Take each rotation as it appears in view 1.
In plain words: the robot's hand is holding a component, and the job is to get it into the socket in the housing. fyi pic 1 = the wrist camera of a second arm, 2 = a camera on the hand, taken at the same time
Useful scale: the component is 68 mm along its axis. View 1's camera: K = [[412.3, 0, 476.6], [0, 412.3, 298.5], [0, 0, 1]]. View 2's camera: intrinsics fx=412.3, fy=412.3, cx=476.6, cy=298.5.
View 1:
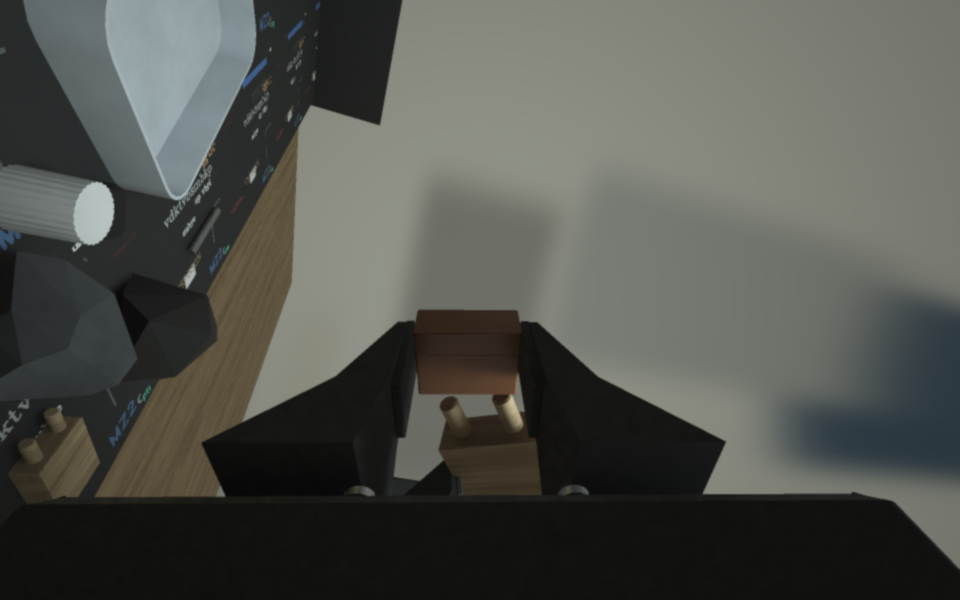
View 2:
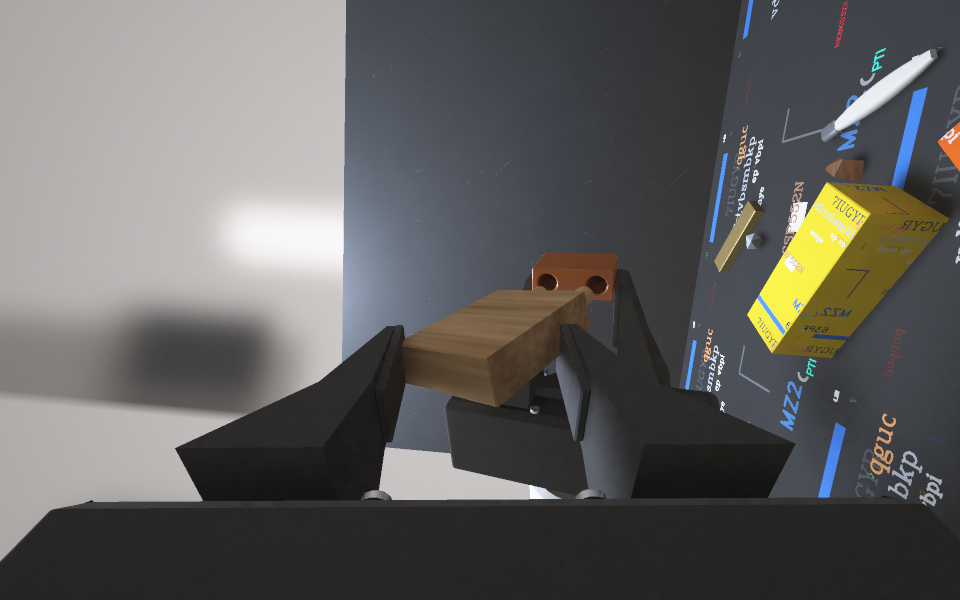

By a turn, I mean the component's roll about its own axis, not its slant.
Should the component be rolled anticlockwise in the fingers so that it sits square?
yes

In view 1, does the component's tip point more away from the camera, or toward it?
toward
